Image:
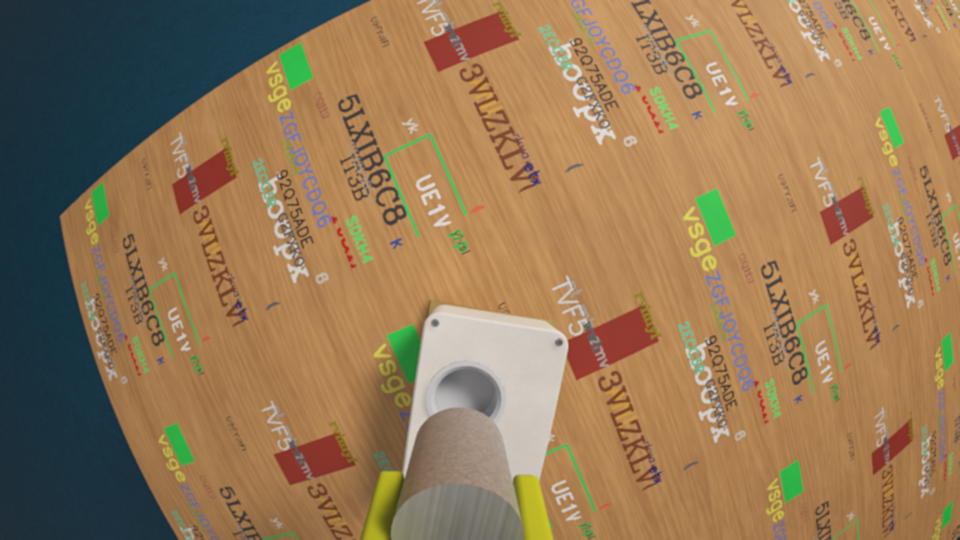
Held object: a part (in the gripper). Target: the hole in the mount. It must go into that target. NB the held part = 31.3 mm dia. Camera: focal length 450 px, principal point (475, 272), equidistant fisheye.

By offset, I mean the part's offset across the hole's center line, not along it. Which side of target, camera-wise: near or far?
Near.
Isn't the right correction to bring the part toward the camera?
No
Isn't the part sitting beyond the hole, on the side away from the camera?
No
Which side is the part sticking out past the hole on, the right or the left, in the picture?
left
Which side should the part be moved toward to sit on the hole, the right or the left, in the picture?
right
